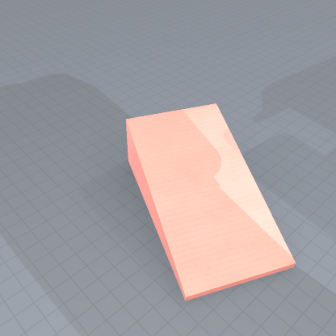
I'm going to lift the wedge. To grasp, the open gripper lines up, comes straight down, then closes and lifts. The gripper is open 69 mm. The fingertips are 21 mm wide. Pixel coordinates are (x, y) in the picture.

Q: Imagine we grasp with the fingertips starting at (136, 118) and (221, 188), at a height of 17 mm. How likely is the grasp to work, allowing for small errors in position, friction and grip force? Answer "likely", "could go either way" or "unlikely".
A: unlikely
